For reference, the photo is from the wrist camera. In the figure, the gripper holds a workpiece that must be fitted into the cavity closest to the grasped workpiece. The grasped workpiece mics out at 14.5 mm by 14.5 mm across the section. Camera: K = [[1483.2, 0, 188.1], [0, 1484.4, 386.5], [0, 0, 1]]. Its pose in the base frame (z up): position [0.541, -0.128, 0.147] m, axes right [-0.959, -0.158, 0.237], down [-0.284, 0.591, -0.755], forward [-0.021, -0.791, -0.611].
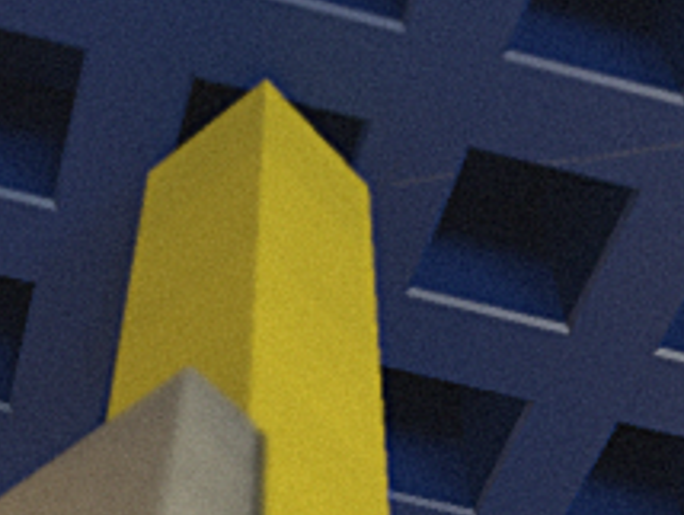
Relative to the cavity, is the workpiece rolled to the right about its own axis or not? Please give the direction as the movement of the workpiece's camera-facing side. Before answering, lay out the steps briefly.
Across its tip, its midline runs from (201, 221) to (318, 132)
Matched to the cavity, that would run from (238, 241) to (279, 110)
So it's rolled about 33° to the right
=> Yes
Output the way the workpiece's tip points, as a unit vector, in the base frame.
[0.10, -1.00, 0.00]
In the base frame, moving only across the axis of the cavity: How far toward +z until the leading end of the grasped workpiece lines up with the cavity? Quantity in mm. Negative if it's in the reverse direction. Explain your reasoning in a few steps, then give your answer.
Move to the right ≈ -0.2 mm, along [-0.97, -0.10, 0.22]
Move away from the viewer ≈ 0.9 mm, along [-0.22, -0.02, -0.98]
z: -0.2 × 0.22 + 0.9 × -0.98 = -0.9 mm
=> -0.9
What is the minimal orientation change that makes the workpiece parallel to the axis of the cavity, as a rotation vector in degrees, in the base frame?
[0, 0, 0]
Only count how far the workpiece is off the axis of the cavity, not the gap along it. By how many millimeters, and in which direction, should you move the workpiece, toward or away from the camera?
0.9 mm away from the camera
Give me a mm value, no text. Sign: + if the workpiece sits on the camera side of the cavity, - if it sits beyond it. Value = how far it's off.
0.9
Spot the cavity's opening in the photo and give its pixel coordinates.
(256, 177)
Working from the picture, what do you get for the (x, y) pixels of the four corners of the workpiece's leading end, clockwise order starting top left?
(149, 170), (266, 77), (367, 185), (251, 269)
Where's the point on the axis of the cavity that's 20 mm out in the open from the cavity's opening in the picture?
(249, 297)
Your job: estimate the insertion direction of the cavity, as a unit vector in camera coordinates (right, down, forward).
[0.06, -0.62, 0.79]
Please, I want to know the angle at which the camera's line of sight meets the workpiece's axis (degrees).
30
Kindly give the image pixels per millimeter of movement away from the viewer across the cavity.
9.2
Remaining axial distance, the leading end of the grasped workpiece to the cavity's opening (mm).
1.5 mm
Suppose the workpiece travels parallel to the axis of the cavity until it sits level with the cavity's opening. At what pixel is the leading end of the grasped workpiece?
(258, 170)
